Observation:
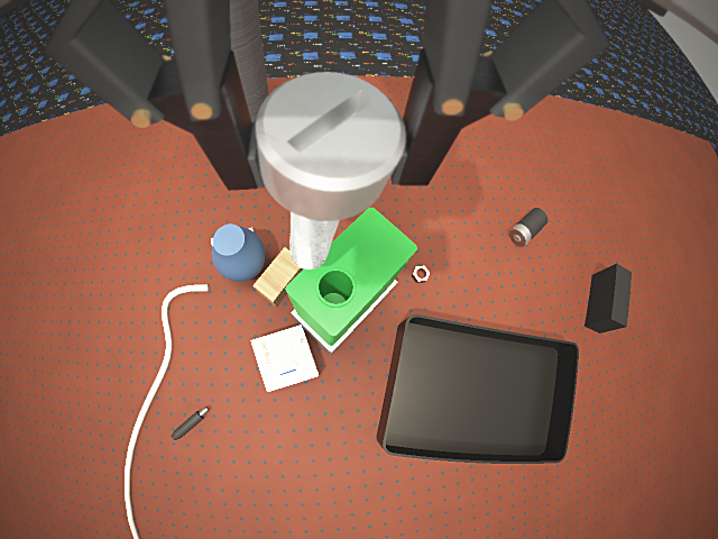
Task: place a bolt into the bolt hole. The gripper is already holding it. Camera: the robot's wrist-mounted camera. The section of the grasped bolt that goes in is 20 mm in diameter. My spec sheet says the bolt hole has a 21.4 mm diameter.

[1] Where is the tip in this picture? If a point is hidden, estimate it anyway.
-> [308, 252]
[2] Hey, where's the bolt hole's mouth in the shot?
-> [335, 287]
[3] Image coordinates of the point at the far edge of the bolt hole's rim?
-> [335, 270]
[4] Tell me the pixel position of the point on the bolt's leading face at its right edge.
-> [325, 252]
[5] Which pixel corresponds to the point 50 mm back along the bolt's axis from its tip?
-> [314, 215]
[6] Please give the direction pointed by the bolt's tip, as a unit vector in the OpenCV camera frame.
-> [-0.19, 0.29, 0.94]
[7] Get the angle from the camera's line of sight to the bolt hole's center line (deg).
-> 14°
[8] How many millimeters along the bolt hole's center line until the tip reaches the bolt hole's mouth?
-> Unclear from nearly end-on: probably 26 to 48 mm. A side view would help.
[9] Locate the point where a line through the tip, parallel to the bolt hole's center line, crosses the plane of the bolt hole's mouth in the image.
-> [310, 269]
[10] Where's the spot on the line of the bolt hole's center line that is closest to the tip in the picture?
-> [337, 272]
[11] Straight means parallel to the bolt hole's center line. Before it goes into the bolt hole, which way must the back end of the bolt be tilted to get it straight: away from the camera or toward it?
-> The back end must be tilted 2° away from the camera.
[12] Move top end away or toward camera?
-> away
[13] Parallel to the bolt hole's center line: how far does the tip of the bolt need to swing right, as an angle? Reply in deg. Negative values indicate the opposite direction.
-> 5
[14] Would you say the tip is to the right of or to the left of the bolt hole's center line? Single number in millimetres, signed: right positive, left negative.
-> -15.3
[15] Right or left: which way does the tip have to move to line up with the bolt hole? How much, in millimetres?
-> right, 15.3 mm
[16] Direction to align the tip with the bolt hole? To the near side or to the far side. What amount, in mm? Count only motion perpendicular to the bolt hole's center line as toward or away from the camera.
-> near side, 11.1 mm
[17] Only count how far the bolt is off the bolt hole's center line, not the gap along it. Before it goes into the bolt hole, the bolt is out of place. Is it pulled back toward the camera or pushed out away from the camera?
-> Pushed out
